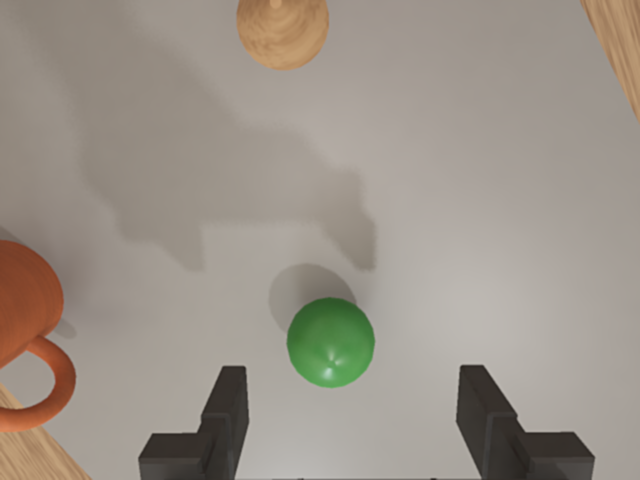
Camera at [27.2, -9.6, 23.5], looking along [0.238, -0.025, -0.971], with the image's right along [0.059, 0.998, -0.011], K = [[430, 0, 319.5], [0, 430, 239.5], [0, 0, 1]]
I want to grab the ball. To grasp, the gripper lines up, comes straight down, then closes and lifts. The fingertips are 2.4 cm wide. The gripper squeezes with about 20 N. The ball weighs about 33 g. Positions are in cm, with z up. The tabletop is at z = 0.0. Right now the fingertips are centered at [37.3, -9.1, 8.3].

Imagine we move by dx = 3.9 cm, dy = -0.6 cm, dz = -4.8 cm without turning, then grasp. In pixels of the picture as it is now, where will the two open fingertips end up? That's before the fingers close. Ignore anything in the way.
[259, 407] and [416, 407]

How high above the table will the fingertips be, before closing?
3.5 cm

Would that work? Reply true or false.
false

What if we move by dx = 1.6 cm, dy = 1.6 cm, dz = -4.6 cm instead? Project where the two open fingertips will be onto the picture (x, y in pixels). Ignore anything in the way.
[298, 368] and [461, 368]

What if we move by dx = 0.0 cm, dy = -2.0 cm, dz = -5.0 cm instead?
[227, 338] and [388, 338]

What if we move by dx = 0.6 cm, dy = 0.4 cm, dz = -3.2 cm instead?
[269, 365] and [445, 365]

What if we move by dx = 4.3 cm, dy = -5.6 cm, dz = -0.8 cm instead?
[135, 475] and [322, 475]
